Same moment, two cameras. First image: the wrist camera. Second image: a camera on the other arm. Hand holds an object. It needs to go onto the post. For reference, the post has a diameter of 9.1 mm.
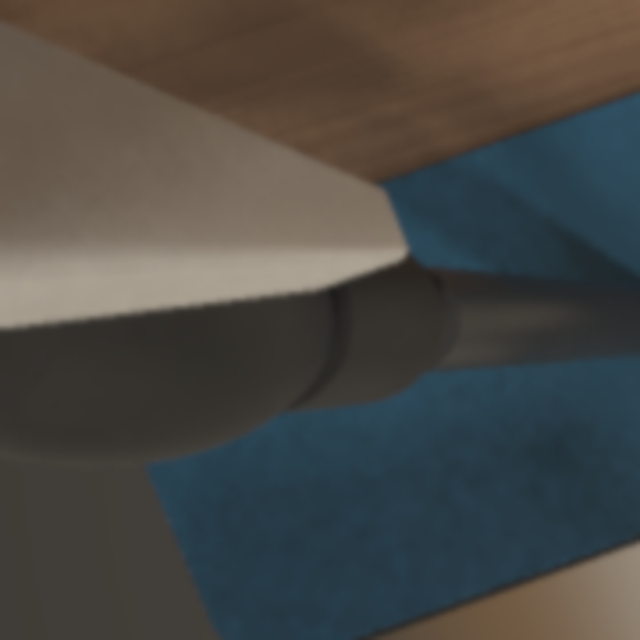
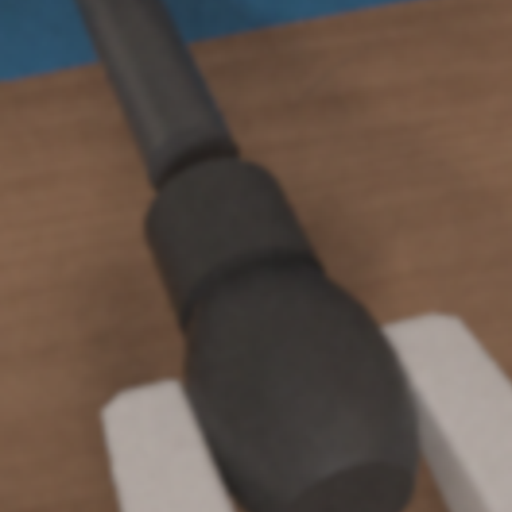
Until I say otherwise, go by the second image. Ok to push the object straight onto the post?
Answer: Yes. It's lined up and straight, so slide it straight on.

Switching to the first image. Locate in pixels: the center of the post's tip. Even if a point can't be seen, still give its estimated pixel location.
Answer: (403, 319)

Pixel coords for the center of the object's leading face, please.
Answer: (355, 318)

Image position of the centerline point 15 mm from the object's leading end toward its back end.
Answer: (219, 317)

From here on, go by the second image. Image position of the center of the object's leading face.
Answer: (213, 214)

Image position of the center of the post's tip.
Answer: (193, 164)

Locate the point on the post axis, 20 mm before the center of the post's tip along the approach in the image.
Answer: (261, 310)

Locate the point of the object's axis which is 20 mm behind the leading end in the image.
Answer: (286, 373)

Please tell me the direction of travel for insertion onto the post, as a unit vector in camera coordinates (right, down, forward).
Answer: [-0.30, -0.65, 0.70]

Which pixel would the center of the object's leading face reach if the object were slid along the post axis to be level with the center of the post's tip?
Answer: (190, 164)

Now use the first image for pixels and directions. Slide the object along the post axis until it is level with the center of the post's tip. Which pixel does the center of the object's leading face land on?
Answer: (407, 318)

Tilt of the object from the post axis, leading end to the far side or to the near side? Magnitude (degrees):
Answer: 0 degrees

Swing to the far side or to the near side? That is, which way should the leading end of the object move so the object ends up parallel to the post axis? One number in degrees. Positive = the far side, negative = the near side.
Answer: 0
